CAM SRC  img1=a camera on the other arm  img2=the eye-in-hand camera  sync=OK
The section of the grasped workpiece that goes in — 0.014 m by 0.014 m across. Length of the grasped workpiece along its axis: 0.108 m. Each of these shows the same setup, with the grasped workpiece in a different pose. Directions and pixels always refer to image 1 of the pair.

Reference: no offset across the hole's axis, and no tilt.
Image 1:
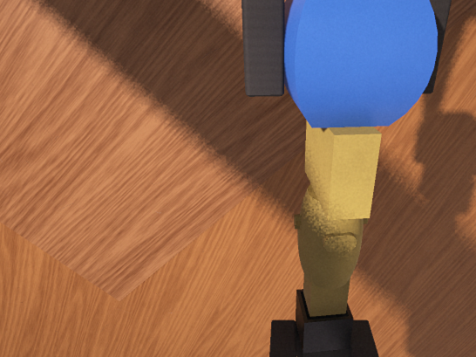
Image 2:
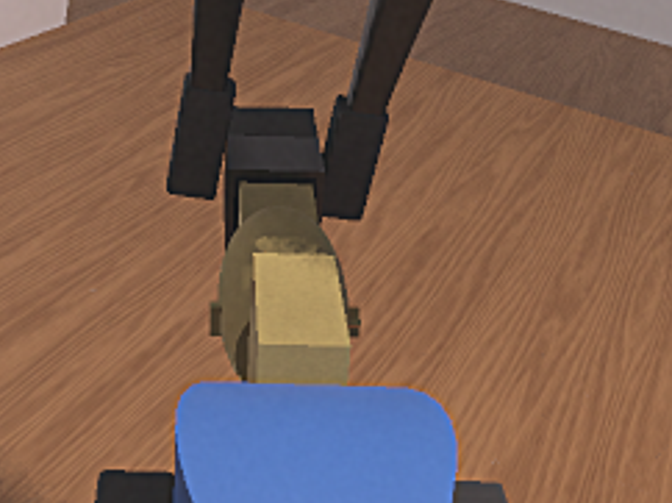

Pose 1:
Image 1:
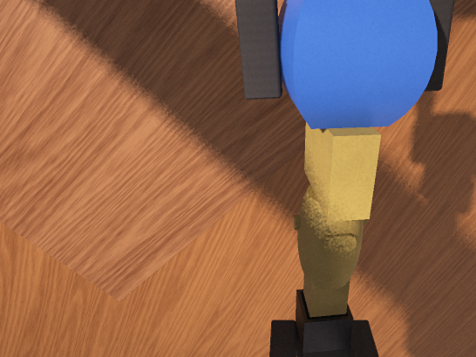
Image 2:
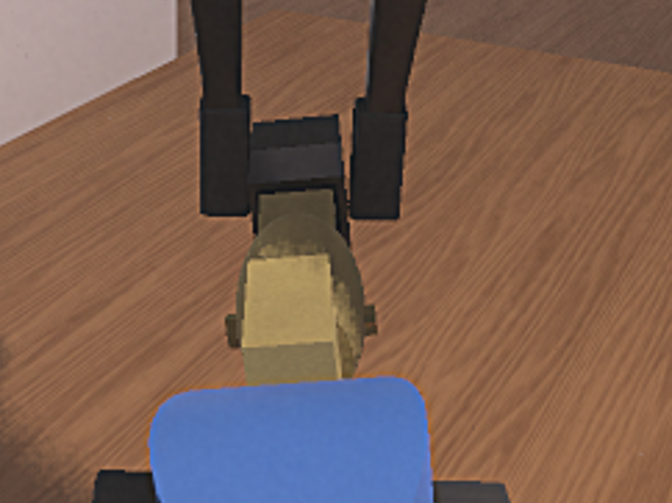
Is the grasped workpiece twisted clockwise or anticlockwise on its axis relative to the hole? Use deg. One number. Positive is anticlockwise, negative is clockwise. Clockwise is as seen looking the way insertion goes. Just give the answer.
0

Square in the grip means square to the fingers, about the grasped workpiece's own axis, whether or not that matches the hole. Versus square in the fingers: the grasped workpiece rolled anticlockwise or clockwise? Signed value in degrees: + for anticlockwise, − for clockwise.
9

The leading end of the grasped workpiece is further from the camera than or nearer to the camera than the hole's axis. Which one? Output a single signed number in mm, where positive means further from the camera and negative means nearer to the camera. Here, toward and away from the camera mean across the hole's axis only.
-0.2

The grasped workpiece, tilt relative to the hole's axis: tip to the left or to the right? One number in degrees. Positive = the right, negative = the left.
0
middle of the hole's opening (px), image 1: [323, 303]
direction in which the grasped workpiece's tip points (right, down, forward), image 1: [-0.01, 0.86, 0.51]

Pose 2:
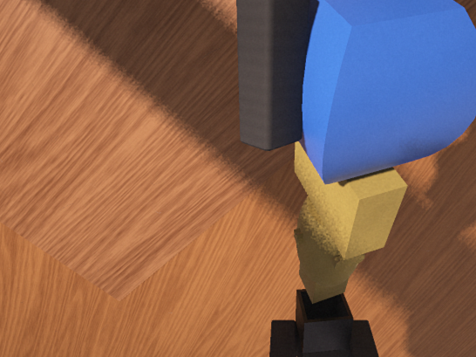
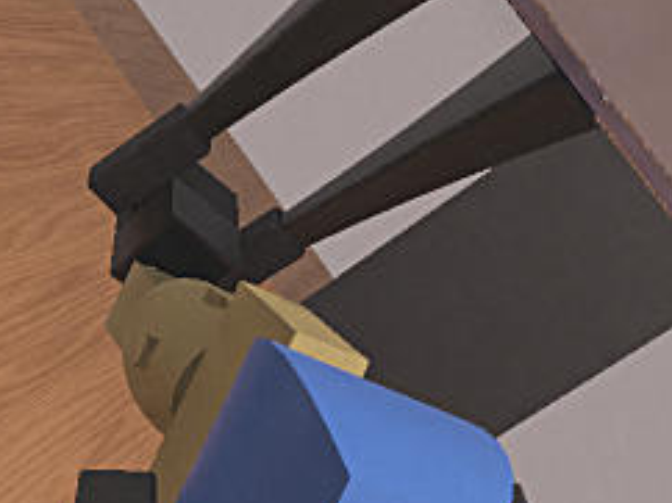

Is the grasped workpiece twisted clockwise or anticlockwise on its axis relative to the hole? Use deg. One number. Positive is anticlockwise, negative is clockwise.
13

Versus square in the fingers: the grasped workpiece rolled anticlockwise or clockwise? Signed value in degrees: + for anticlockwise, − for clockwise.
-25

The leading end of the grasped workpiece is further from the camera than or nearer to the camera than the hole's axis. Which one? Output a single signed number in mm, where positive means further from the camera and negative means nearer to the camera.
7.1

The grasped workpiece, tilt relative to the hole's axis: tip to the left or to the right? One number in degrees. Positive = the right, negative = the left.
-3
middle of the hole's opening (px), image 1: [323, 303]
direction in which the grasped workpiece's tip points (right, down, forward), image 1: [-0.02, 0.62, 0.79]

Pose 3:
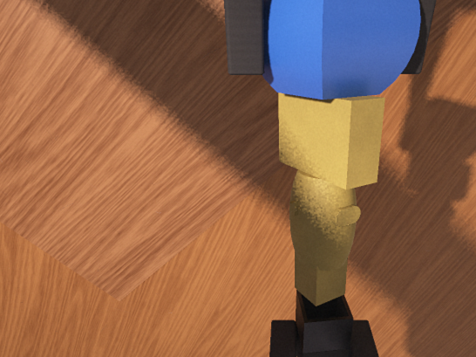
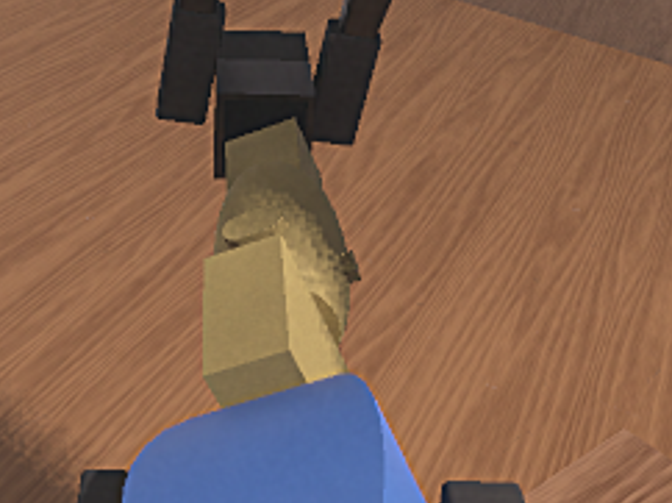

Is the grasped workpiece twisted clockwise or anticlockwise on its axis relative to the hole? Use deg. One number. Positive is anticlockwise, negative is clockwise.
25

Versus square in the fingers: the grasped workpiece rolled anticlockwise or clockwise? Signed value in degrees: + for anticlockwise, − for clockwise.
25

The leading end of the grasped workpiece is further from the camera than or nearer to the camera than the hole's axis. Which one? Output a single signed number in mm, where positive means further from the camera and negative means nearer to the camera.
0.9

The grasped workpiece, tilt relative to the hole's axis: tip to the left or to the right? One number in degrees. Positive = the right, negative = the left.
2
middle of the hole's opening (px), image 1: [323, 303]
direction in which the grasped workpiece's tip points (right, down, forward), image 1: [0.01, 0.91, 0.42]
